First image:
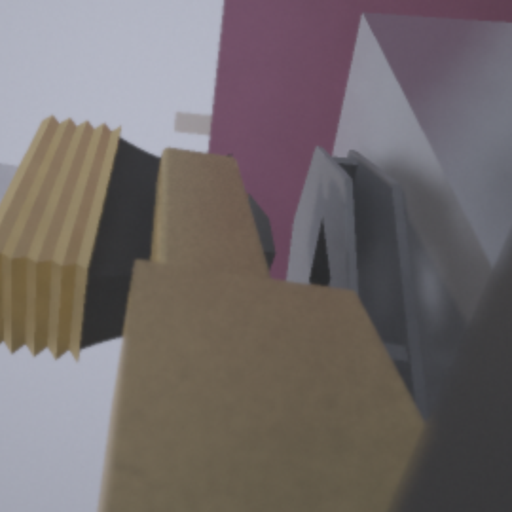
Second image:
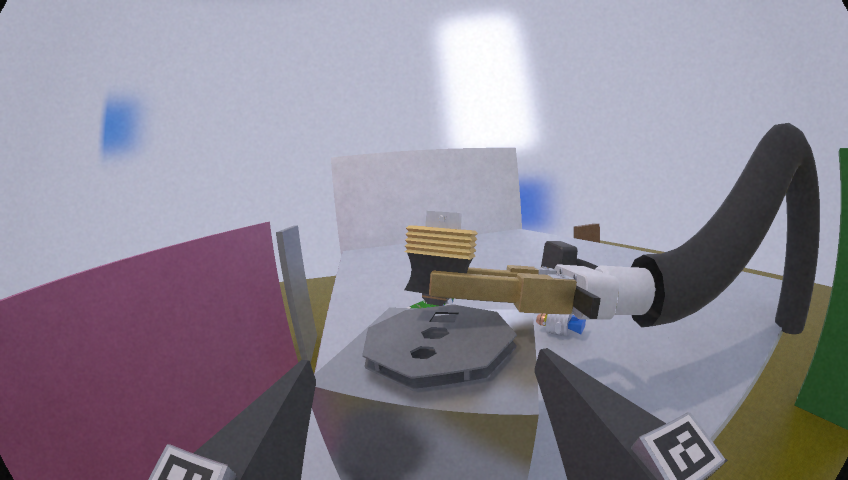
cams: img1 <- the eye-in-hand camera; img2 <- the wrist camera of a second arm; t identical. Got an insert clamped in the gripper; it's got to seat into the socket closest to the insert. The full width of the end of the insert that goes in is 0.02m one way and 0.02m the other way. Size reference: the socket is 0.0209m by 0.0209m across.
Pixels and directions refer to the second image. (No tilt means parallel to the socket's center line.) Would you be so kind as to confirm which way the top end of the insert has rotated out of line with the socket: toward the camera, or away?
Away
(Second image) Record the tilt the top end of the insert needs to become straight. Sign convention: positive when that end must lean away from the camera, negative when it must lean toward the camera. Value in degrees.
-5°
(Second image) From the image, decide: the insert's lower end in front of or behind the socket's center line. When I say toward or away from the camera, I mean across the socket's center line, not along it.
Behind
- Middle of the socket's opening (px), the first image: (318, 278)
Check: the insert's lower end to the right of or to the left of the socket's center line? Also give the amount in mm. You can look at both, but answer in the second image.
Left, 5.5 mm
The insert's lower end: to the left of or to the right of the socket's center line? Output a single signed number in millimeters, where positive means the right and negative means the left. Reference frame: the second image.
-5.5
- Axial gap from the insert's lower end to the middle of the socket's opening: 12.3 mm
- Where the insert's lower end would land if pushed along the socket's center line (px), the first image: (317, 260)
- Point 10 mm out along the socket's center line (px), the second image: (443, 306)
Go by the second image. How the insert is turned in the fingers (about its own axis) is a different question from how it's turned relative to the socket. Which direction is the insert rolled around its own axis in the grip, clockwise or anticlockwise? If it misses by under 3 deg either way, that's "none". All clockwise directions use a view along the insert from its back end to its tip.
Clockwise
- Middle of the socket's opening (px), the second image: (444, 317)
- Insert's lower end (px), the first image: (266, 253)
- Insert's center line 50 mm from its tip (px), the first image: (64, 224)
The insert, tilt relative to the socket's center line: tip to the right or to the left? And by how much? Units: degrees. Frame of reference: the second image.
Left, 10 deg
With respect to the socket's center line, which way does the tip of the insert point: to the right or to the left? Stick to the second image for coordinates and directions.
Left
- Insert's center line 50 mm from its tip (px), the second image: (441, 242)
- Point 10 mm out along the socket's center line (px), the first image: (275, 272)
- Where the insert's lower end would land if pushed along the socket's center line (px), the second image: (437, 316)
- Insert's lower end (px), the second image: (436, 303)
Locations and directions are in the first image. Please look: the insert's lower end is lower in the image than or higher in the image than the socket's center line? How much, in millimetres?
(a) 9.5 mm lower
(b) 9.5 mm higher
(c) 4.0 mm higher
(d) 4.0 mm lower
c
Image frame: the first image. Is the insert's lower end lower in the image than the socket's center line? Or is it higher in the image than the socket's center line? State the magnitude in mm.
Higher, 4.0 mm
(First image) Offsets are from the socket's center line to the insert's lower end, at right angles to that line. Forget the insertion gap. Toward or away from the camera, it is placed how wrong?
Too far away from the camera
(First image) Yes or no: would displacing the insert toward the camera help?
Yes
